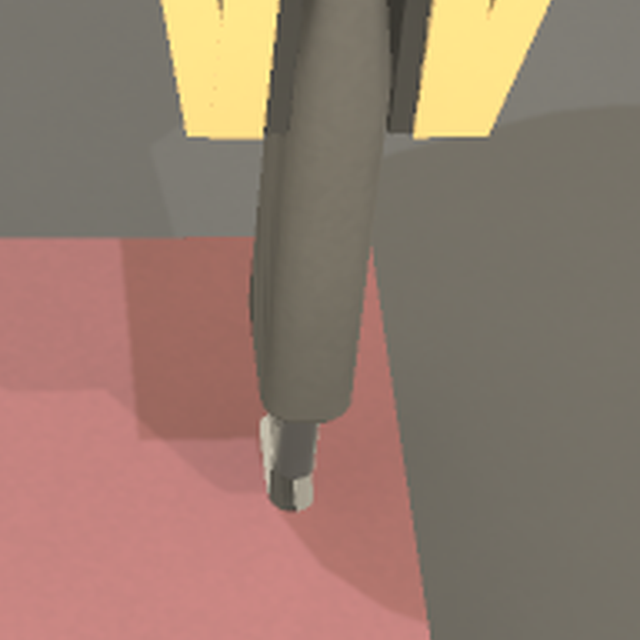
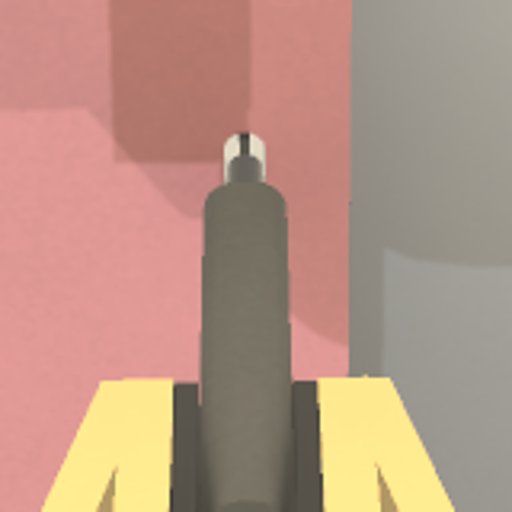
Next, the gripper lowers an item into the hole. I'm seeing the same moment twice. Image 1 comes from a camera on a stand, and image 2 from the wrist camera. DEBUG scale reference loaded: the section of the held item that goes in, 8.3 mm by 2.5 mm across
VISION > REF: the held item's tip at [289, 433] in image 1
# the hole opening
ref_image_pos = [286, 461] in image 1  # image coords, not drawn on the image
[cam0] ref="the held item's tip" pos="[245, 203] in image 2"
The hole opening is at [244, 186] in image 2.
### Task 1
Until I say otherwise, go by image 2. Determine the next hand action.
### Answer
It's lined up and straight, so push it straight in.
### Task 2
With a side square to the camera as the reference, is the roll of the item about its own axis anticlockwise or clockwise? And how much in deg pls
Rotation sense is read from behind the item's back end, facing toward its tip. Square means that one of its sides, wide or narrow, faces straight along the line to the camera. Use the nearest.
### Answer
Anticlockwise, 0.2°
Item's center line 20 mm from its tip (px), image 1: [316, 200]
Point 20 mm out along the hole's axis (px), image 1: [313, 230]
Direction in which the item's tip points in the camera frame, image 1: [-0.07, 0.68, 0.73]
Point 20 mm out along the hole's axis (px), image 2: [246, 346]
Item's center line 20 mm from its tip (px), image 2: [246, 367]
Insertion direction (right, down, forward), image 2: [-0.01, -0.42, 0.91]
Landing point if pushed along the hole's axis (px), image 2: [245, 185]
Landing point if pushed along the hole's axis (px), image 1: [286, 460]
